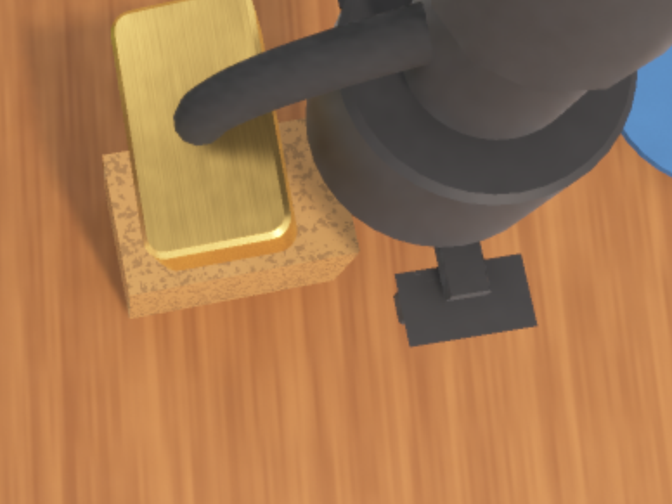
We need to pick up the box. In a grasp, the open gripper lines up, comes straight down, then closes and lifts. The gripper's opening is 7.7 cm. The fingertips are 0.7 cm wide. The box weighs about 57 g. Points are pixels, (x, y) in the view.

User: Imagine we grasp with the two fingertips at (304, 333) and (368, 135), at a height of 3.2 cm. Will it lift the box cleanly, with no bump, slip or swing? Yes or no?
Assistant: No
